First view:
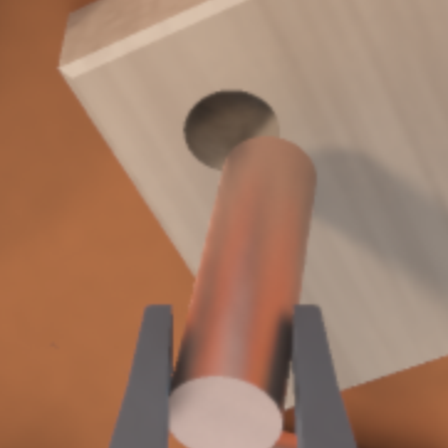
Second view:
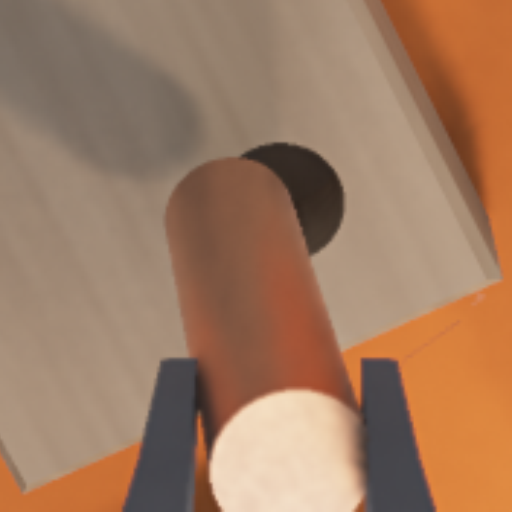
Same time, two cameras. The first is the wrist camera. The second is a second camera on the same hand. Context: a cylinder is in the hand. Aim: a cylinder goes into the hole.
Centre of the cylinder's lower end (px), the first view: (269, 176)
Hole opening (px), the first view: (231, 131)
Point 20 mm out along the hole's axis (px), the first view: (231, 214)
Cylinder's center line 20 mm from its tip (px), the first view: (252, 264)
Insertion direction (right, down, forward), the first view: [0.00, -0.69, 0.72]
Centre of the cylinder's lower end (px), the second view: (229, 218)
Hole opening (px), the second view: (280, 203)
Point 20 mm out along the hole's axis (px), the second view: (280, 287)
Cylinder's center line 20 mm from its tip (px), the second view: (251, 307)
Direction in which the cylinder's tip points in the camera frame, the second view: [-0.13, -0.20, 0.97]
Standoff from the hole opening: 8.3 mm
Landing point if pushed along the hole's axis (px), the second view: (230, 185)
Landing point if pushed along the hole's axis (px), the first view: (268, 143)
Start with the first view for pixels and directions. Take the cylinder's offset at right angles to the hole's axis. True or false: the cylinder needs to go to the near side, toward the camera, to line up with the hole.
True
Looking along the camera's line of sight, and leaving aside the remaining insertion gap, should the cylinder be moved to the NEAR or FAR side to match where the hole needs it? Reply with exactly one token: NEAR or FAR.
NEAR
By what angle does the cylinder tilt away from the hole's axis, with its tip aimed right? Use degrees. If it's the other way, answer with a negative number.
7.5
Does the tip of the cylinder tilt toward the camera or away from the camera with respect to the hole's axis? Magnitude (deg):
0.5° away
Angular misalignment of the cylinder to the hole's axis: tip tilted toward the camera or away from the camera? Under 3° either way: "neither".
neither
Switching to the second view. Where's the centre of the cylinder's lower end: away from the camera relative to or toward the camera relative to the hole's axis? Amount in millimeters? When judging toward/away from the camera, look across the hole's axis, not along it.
1.9 mm toward
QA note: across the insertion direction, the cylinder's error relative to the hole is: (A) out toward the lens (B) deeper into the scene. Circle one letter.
A
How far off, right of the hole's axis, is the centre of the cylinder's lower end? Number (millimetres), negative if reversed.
-5.4
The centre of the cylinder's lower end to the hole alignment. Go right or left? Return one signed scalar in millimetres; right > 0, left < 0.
5.4
